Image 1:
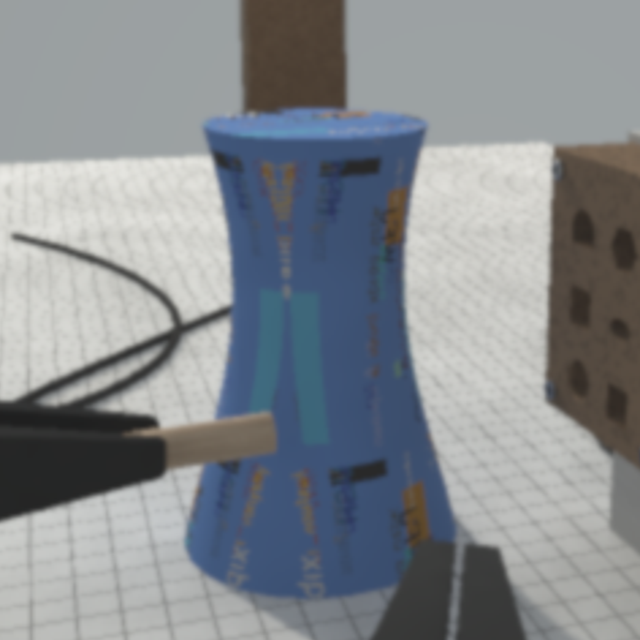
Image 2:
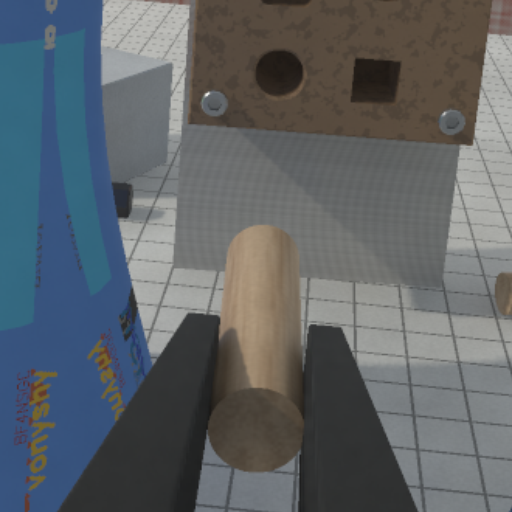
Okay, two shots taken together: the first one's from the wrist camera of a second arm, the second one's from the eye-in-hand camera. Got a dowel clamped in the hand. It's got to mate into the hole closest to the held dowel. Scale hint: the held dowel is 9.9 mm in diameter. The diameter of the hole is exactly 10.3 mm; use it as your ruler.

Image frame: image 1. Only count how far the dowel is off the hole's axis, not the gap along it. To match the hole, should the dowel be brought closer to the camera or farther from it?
Closer

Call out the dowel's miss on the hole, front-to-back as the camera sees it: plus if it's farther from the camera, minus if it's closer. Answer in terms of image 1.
+4 mm

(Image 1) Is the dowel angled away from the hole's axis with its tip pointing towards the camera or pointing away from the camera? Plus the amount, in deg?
1° towards

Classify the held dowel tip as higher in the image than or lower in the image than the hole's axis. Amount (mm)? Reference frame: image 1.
2 mm lower

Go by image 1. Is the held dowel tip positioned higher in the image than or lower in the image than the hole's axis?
lower
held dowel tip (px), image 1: (271, 432)
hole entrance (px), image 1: (577, 380)
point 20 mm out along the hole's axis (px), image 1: (509, 389)
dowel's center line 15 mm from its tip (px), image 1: (209, 442)
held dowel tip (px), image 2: (263, 258)
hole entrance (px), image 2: (279, 74)
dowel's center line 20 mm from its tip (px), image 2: (260, 333)
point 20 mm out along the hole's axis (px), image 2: (280, 102)
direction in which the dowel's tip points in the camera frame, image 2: [0.00, -0.26, 0.97]
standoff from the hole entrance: 83 mm
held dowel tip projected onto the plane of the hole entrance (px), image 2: (265, 87)
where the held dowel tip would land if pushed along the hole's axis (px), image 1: (572, 388)
